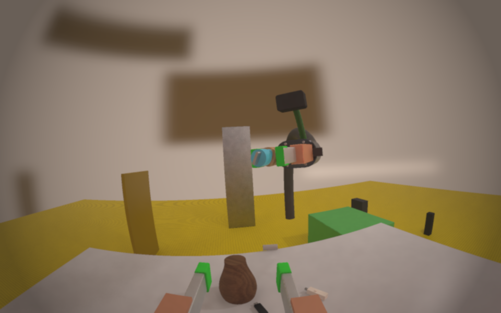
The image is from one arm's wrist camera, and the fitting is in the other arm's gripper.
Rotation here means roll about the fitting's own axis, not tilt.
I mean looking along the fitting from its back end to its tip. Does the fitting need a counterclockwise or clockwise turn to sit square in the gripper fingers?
Clockwise
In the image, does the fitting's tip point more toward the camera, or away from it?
Toward
